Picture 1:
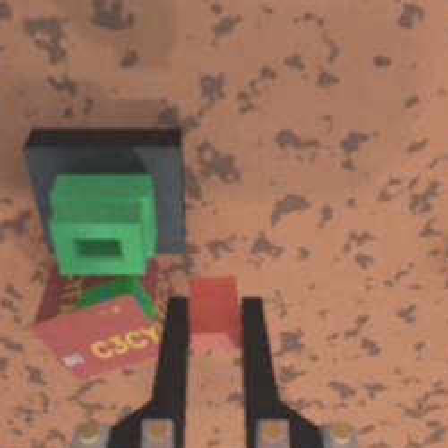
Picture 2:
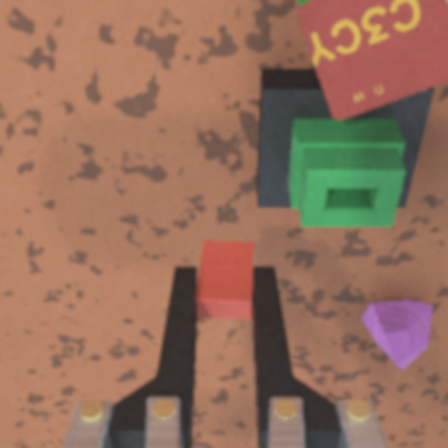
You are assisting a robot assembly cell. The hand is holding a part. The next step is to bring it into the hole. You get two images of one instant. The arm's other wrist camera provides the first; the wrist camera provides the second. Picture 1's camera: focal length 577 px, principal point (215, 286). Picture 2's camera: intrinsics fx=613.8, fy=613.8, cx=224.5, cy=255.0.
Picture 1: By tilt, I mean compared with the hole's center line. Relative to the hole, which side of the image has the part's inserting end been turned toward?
Left
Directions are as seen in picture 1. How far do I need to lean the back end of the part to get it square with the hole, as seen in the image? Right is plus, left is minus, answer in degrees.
-3°
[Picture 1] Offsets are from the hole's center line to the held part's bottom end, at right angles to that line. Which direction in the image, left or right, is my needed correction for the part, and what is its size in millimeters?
Left, 37.5 mm
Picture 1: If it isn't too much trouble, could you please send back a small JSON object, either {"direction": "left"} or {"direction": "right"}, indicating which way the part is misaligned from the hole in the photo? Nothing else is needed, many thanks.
{"direction": "right"}
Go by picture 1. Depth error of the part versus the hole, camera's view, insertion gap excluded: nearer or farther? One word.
nearer
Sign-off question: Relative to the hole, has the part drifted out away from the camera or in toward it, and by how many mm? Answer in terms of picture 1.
In toward the camera, 8.9 mm
